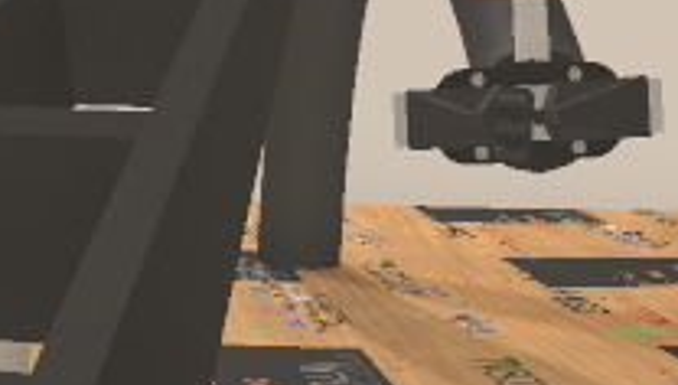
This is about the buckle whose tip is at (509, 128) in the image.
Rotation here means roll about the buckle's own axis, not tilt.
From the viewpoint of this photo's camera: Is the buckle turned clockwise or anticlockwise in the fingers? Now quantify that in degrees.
6.5° clockwise
